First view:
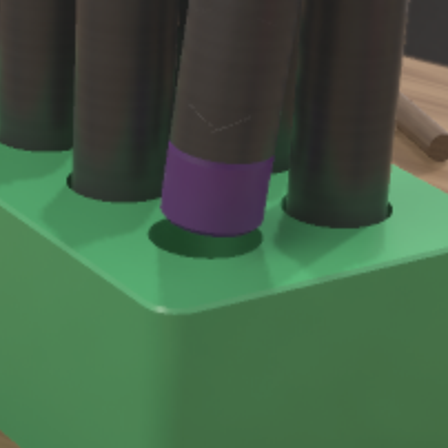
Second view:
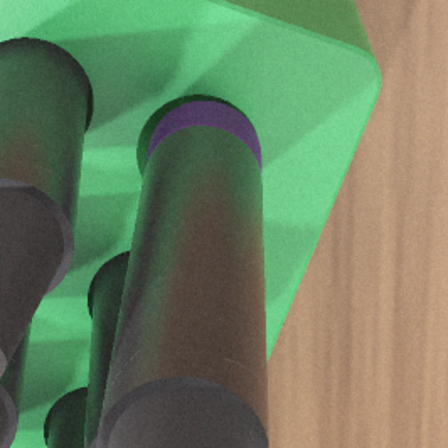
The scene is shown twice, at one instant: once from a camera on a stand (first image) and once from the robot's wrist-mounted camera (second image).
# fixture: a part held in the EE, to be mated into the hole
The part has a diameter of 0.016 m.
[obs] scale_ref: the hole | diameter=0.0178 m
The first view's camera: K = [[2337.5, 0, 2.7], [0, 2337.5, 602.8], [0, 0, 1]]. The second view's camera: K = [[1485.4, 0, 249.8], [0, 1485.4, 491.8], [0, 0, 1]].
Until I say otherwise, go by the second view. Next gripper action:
Tilt the part's rear end 2.9 deg to the right and 4.0 deg away from the viewer, pivoting on its leading end. Shift the part 0.9 mm to the left and 1.3 mm away from the viewer. Then push it straight in.
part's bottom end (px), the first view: (210, 218)
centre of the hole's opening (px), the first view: (205, 235)
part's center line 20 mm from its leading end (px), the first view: (230, 93)
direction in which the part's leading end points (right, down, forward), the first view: [-0.10, 0.84, 0.53]
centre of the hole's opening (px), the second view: (198, 154)
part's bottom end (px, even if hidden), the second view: (205, 154)
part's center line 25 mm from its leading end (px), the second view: (200, 218)
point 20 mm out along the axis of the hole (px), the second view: (202, 213)
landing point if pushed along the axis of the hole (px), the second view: (204, 145)
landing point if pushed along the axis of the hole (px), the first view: (209, 239)
